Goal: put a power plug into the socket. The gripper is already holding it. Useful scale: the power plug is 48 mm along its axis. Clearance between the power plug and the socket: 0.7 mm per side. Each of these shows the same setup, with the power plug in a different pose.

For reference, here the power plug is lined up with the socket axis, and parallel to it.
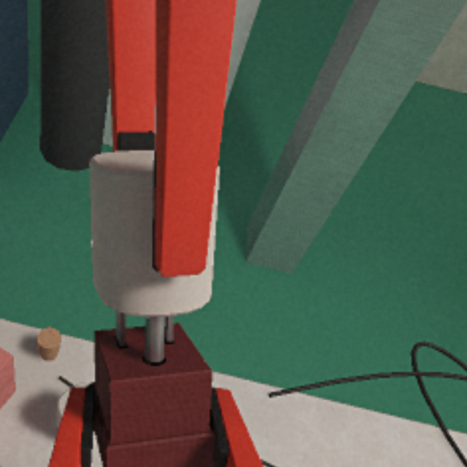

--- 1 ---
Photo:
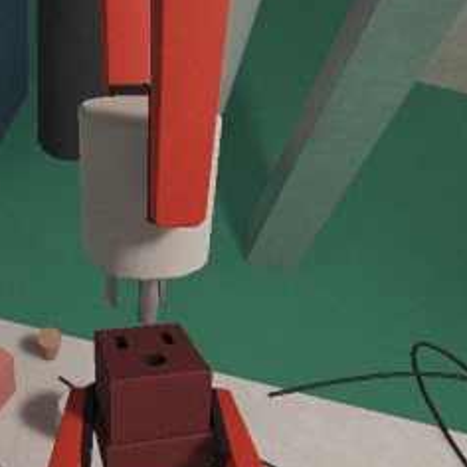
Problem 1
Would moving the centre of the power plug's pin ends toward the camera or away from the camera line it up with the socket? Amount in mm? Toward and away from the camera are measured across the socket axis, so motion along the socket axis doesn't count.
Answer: 0.6 mm away

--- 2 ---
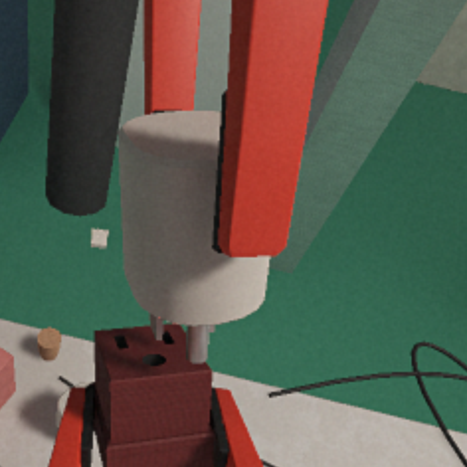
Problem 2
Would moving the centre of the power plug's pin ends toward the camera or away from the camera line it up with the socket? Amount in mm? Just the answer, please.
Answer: 12.0 mm away

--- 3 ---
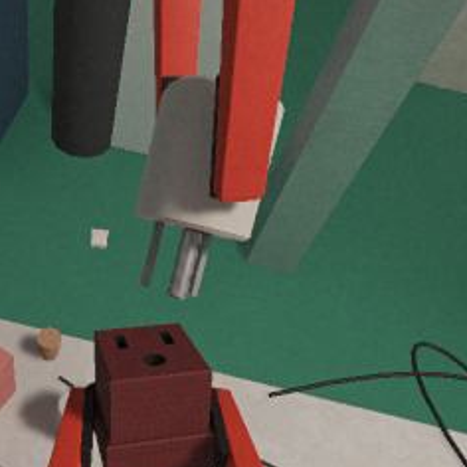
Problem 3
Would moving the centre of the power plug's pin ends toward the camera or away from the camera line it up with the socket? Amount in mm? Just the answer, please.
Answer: 1.8 mm toward

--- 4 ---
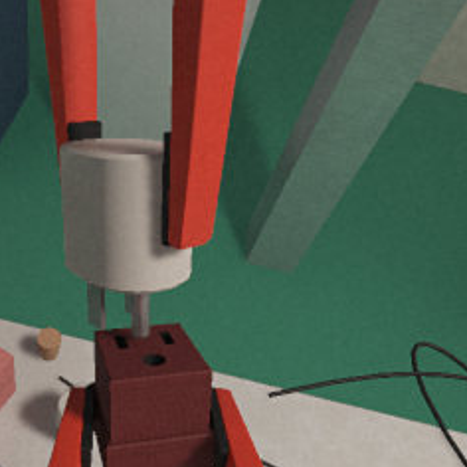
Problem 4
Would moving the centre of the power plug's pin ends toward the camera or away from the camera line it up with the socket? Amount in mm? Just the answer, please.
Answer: 7.7 mm toward

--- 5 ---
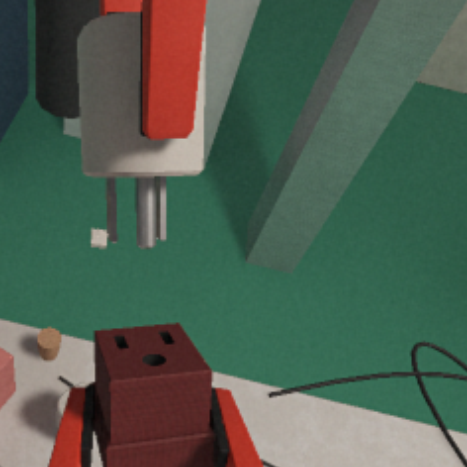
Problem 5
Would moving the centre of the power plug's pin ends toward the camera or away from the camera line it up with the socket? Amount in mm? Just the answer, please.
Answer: 5.2 mm toward

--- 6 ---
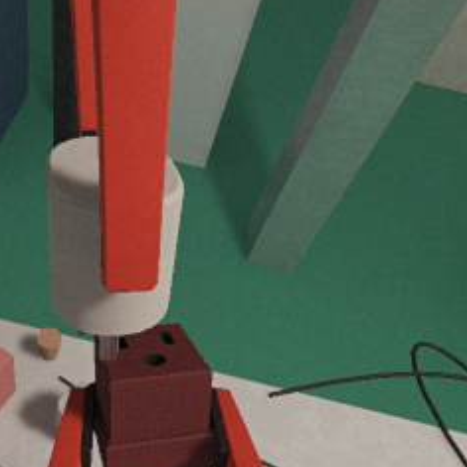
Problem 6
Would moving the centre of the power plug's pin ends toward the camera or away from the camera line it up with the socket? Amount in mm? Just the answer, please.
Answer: 0.5 mm toward

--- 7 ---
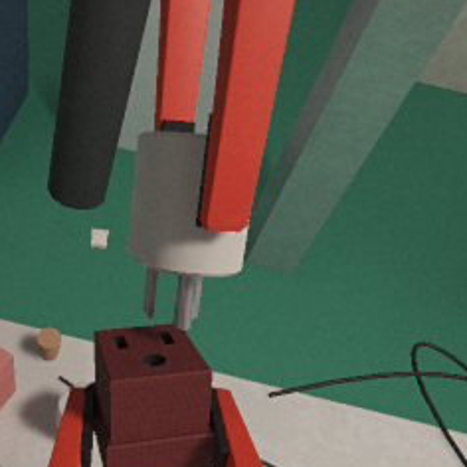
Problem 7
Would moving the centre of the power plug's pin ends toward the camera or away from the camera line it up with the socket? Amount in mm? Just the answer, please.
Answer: 8.0 mm toward
